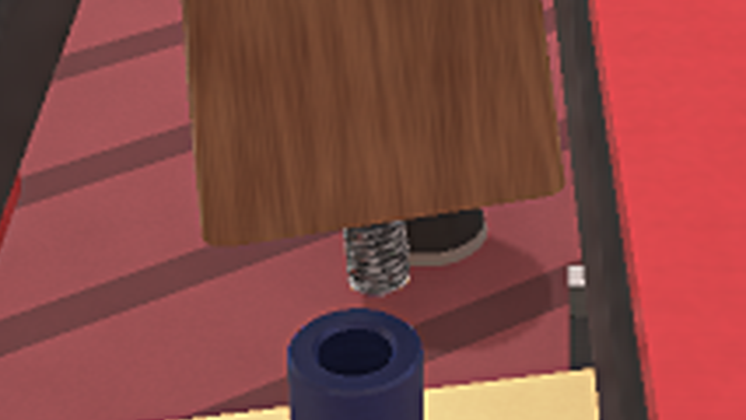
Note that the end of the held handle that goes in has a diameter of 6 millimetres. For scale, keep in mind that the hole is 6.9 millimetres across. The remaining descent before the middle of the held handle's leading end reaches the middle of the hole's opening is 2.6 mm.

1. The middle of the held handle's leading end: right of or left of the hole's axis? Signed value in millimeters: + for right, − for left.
2.5
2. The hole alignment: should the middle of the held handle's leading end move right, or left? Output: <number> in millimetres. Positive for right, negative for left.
-2.5
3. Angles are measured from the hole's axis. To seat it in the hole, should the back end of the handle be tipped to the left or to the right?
right
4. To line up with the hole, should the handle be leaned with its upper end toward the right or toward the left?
Its upper end should be leaned toward the right.
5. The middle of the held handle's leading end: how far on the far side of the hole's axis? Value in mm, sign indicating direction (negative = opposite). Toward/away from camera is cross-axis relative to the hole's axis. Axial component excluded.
6.6
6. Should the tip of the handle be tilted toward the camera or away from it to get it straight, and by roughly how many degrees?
Away from the camera, 2°
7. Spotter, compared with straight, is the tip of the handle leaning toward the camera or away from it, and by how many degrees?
Toward the camera, 2°
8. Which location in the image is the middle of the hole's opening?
(354, 348)
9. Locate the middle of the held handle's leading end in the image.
(379, 278)
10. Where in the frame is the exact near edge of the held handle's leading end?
(380, 296)
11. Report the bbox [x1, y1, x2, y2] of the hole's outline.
[317, 324, 392, 372]
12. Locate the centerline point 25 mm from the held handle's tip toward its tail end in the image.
(356, 40)
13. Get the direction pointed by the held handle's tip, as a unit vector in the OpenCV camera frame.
[0.07, 0.95, 0.31]
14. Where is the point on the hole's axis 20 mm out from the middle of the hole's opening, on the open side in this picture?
(348, 159)
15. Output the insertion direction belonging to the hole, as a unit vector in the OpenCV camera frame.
[0.01, 0.94, 0.34]
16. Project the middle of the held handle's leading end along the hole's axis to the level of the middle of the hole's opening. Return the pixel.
(380, 302)
